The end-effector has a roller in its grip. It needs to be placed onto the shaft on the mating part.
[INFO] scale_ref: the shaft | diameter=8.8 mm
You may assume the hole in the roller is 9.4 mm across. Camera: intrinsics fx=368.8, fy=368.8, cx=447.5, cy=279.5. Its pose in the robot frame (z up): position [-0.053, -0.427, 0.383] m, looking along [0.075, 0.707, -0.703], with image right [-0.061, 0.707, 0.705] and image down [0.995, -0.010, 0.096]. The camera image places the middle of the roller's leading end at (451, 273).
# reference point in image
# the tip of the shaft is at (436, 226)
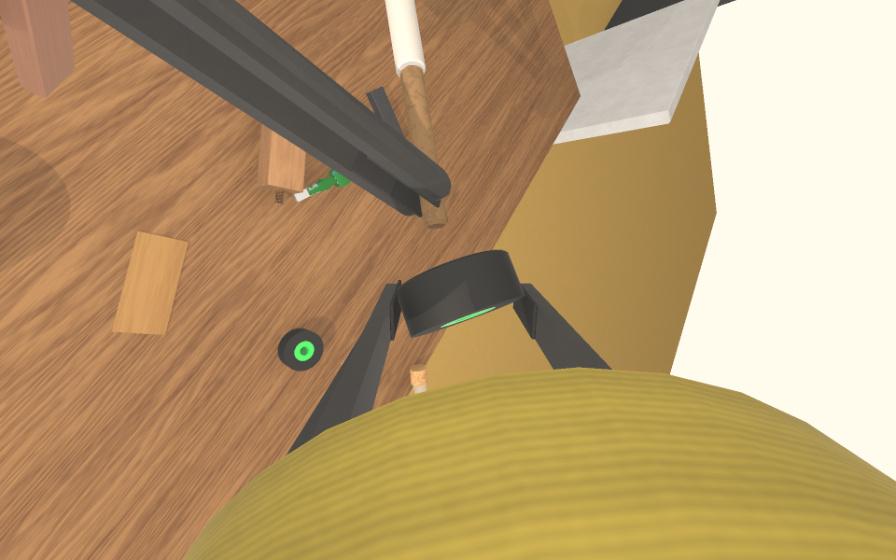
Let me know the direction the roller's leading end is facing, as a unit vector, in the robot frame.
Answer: [-0.89, -0.11, -0.44]
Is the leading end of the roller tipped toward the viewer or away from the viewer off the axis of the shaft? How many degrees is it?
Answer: away, 1°
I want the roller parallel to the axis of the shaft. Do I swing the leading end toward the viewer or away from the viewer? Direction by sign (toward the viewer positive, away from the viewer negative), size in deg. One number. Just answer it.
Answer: +1
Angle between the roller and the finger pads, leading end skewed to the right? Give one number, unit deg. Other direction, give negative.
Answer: -19
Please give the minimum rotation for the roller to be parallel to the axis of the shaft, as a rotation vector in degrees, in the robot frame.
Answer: [2, 8, -6]
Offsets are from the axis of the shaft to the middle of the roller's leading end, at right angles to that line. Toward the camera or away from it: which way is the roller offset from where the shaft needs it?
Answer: Away
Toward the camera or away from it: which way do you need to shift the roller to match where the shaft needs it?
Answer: Toward
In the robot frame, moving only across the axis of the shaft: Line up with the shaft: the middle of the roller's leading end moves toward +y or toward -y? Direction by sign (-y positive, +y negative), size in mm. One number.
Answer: +4.2
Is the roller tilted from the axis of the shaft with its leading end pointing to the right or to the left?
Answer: left
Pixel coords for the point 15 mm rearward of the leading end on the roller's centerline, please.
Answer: (466, 312)
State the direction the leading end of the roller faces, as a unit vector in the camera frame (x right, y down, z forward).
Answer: [-0.34, -0.93, 0.16]
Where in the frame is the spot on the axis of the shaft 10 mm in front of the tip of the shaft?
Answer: (440, 253)
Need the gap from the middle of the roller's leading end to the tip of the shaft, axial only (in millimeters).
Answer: 16.9 mm
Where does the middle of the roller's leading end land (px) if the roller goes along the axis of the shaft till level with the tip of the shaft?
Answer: (444, 227)
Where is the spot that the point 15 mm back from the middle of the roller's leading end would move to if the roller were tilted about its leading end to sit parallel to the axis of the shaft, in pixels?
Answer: (458, 314)
